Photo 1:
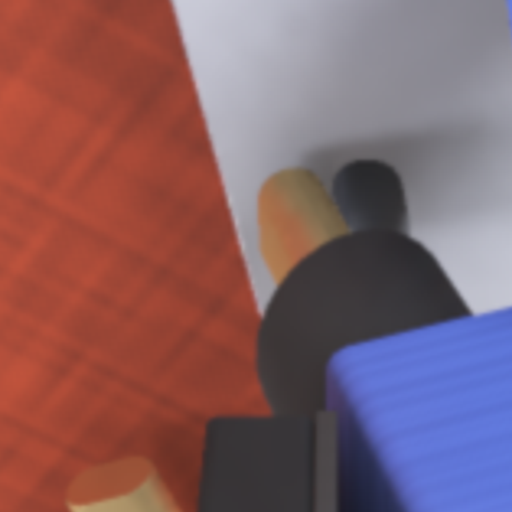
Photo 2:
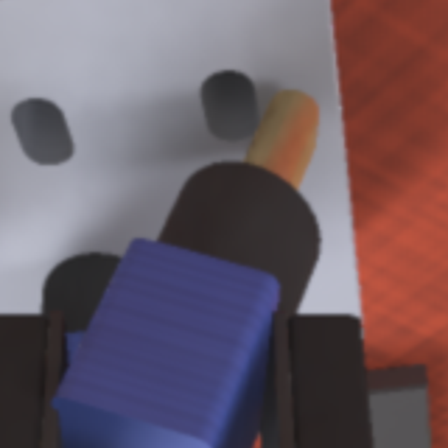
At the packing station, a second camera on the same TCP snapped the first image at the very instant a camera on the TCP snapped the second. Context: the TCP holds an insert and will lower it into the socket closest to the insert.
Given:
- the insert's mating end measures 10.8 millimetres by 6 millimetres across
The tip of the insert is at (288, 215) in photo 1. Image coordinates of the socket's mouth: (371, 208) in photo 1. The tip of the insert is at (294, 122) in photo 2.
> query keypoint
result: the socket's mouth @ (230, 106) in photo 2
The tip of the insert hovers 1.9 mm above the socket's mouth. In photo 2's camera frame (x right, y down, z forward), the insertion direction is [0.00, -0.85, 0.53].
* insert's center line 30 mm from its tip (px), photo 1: (416, 445)
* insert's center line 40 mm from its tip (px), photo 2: (177, 393)
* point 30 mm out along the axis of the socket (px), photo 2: (238, 310)
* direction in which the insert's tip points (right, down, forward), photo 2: [0.34, -0.81, 0.48]
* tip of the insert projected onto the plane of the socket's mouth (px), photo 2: (293, 111)
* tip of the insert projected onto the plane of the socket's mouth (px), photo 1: (289, 202)

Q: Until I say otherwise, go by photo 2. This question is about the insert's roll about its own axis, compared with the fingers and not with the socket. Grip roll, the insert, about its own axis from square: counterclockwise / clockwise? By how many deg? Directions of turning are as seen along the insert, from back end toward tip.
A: 0 degrees

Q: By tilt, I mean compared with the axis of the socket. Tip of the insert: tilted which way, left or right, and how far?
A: 20° to the right

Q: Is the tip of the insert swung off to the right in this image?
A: Yes.

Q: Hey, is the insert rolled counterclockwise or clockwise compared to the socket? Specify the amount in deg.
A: clockwise, 10 degrees

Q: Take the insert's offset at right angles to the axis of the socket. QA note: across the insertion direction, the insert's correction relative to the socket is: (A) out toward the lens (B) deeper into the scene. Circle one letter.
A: A

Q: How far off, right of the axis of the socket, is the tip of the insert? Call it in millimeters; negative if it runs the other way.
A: 7.3

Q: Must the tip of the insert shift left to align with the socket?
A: yes

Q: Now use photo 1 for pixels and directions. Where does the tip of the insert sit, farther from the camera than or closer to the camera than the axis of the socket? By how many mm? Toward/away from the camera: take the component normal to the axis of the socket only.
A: closer, 0.5 mm
